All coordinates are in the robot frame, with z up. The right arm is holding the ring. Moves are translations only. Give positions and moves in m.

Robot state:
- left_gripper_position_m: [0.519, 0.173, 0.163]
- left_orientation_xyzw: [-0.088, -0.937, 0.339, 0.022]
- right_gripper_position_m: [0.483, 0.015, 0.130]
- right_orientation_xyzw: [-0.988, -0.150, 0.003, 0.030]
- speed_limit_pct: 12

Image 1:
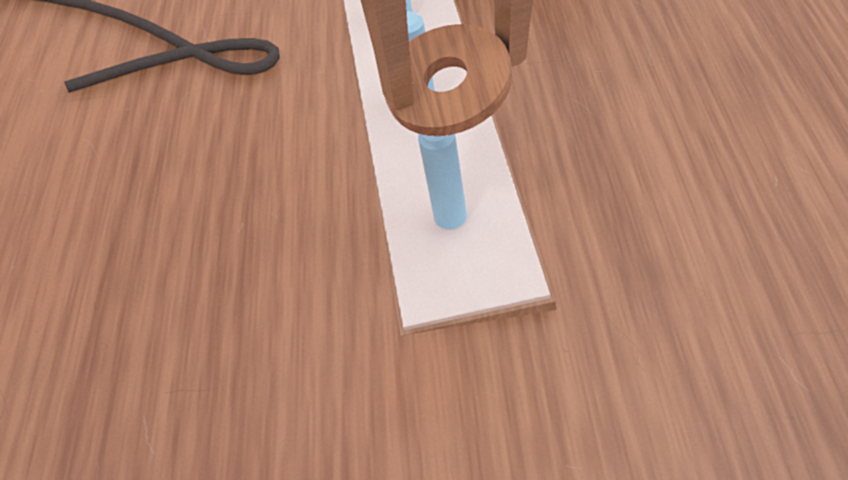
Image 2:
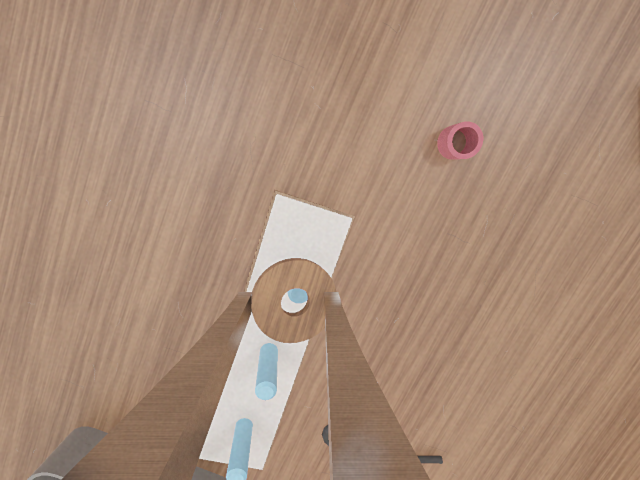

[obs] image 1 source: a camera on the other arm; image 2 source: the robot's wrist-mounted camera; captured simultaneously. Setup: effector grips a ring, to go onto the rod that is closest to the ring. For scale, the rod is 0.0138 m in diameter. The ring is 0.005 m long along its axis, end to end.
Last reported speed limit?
12%
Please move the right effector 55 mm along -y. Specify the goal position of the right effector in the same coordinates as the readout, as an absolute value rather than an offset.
[0.483, -0.040, 0.130]
